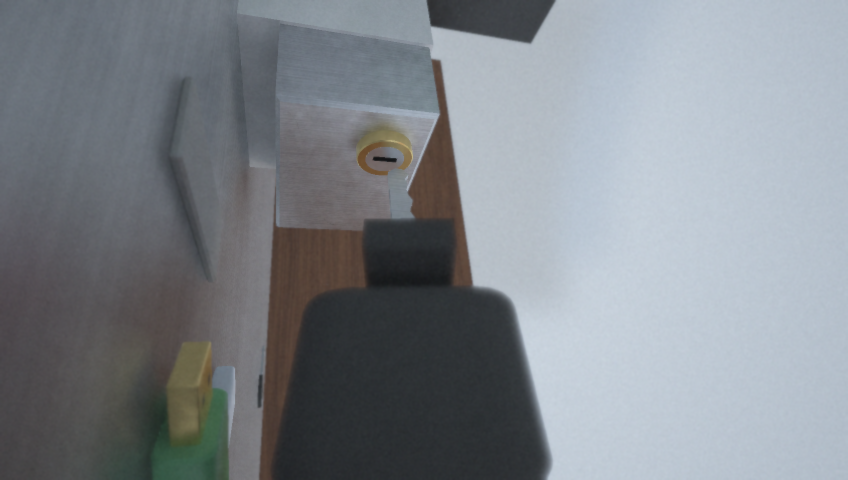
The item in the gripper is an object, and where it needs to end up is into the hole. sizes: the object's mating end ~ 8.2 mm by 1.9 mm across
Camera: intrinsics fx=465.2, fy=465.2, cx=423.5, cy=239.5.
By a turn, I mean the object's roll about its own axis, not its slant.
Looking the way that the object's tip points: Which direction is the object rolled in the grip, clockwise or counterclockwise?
clockwise

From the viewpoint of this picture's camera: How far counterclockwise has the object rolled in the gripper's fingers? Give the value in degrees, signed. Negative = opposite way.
-12

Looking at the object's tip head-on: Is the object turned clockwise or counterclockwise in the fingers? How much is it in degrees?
counterclockwise, 12 deg

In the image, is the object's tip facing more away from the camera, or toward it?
away
